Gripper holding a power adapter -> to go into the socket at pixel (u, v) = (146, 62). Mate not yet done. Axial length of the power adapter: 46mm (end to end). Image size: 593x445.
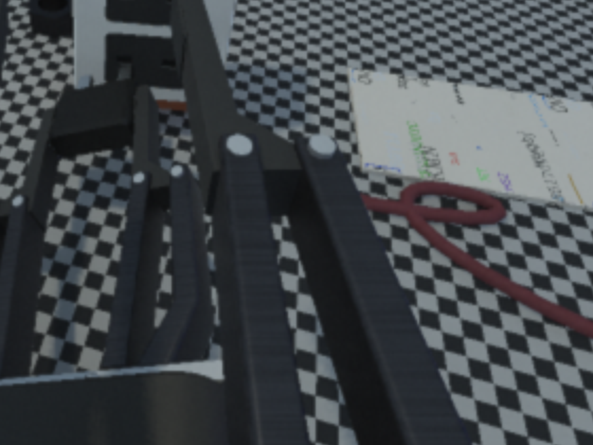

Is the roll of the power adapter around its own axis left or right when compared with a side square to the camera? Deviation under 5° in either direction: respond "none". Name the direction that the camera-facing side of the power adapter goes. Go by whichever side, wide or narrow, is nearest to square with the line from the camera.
left
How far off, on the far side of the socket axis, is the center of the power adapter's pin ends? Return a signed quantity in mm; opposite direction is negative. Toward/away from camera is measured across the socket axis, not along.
4.4
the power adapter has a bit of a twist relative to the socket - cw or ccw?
ccw
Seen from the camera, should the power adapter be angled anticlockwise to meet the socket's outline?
No
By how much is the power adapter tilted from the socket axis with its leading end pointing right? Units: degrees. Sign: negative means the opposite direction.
1
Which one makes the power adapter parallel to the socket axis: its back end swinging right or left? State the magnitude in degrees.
right, 1°
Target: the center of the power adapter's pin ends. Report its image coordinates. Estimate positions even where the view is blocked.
x=107, y=73
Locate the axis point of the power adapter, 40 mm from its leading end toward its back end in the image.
x=95, y=131
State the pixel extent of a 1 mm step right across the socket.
2.0
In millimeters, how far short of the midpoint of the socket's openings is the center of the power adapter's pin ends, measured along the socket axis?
7.3 mm
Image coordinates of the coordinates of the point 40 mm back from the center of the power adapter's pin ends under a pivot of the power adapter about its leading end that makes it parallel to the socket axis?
x=97, y=132
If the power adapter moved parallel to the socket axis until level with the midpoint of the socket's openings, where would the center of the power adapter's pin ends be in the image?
x=108, y=63
